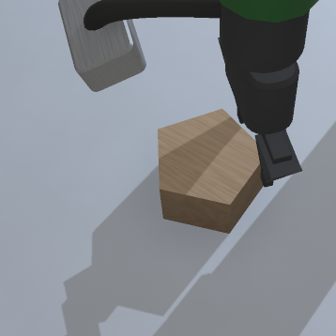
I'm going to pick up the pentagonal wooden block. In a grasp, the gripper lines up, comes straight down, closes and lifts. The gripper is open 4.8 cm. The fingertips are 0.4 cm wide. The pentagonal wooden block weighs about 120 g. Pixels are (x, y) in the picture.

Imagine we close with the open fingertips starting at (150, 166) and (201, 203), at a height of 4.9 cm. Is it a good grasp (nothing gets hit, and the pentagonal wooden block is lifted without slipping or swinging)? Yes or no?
No
